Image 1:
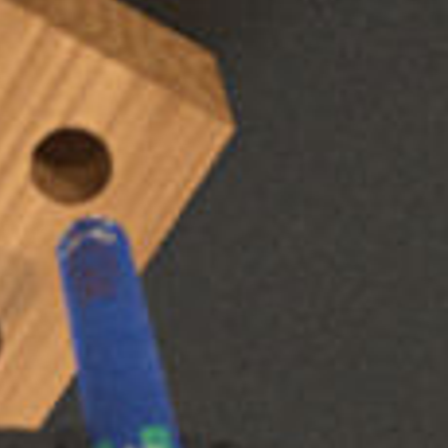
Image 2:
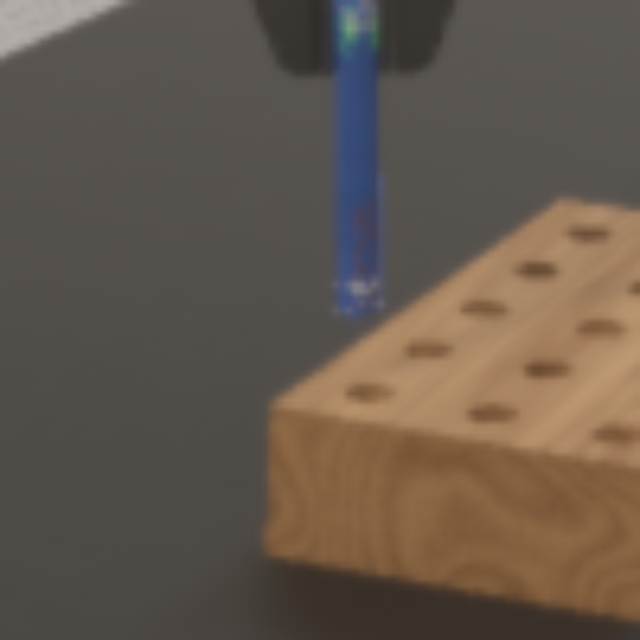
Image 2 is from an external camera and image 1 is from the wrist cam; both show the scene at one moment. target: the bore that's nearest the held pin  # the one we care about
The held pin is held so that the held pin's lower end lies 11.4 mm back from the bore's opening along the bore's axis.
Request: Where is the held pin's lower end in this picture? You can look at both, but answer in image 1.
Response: (93, 250)
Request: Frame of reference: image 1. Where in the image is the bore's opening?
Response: (70, 166)
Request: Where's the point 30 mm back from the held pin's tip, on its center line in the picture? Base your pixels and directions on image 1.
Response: (126, 410)
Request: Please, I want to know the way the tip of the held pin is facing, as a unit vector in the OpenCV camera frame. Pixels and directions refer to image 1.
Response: [0.02, -0.37, 0.93]
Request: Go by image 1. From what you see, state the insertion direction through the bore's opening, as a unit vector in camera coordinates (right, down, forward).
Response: [0.06, -0.36, 0.93]
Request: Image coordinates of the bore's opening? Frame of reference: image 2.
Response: (369, 393)
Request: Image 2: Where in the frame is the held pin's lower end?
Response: (359, 308)
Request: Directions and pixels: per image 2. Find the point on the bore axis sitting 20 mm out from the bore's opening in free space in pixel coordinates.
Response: (374, 258)
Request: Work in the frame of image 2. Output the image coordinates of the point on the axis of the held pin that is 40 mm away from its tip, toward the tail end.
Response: (355, 36)
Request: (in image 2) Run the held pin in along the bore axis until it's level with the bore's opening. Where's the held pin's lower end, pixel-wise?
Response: (356, 385)
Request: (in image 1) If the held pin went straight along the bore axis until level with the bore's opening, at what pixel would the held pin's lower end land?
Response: (89, 202)
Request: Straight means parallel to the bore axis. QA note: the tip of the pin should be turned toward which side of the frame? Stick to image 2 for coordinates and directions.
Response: Left
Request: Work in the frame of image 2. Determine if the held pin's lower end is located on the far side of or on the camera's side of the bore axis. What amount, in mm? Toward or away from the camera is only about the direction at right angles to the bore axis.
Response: Far side, 3 mm
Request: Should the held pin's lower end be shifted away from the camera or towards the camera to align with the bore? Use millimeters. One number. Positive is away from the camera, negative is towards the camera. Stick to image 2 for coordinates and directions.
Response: -3
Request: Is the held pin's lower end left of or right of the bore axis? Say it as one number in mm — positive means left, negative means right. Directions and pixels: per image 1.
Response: -1
